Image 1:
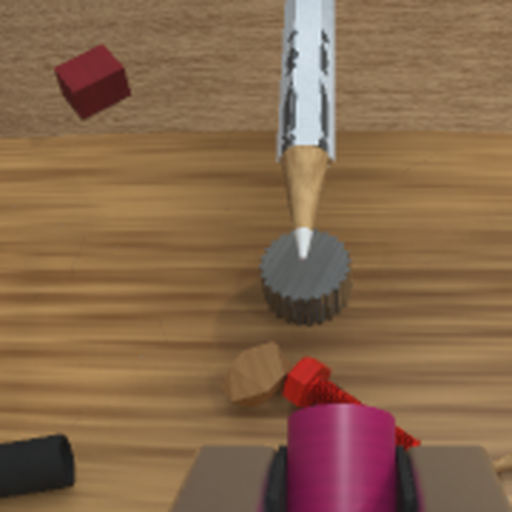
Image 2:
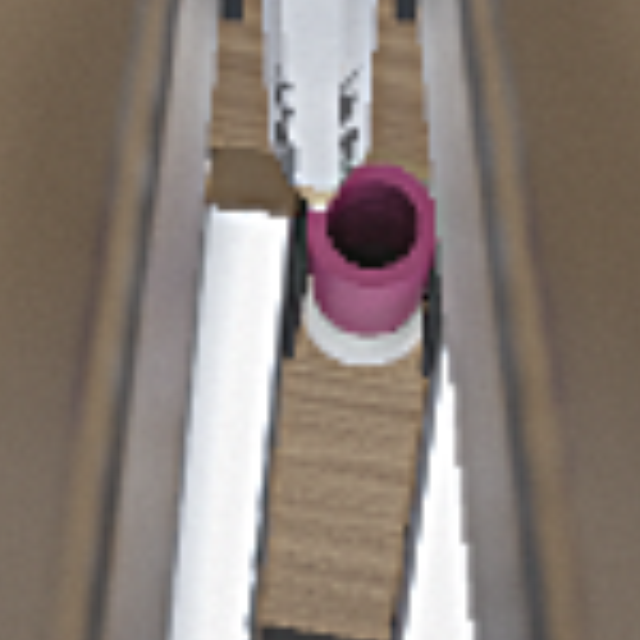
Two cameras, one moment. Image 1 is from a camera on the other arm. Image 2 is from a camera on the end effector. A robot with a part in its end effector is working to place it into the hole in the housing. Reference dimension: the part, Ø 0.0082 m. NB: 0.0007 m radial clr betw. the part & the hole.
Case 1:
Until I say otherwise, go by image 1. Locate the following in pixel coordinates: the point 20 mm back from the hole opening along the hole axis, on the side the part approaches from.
(341, 278)
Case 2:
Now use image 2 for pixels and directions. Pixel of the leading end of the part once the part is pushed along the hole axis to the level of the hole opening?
(320, 247)
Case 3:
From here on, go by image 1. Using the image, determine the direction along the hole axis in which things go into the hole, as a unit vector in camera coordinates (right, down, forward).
[0.00, 0.91, -0.41]
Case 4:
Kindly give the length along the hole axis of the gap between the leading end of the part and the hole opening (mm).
21.2 mm
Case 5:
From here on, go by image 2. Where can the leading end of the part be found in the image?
(318, 207)
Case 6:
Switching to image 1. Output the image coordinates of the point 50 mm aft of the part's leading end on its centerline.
(309, 9)
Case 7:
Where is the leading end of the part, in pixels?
(302, 259)
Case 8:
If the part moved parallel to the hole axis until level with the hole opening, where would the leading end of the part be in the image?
(299, 413)
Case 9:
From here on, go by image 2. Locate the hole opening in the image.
(372, 224)
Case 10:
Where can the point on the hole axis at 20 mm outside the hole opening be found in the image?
(376, 184)
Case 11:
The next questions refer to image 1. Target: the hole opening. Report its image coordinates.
(341, 420)
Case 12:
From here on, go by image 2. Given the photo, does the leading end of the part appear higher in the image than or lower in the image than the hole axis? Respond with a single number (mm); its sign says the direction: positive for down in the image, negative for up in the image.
2.5
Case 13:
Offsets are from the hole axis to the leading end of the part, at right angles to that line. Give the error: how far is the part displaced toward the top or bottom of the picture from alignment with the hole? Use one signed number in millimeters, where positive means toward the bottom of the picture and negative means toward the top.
+2.5 mm
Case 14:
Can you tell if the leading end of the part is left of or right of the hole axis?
Left
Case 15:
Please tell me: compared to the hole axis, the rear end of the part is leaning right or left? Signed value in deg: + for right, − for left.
1
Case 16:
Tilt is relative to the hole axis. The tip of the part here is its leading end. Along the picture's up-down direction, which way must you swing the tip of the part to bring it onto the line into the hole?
Upward
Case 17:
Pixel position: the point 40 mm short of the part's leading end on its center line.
(318, 49)
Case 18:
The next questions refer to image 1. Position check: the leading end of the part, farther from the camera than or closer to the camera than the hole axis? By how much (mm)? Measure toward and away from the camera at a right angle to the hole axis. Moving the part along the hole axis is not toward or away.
Closer, 3.0 mm
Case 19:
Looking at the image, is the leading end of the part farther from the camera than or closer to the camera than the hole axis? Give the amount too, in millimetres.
Closer, 3.0 mm
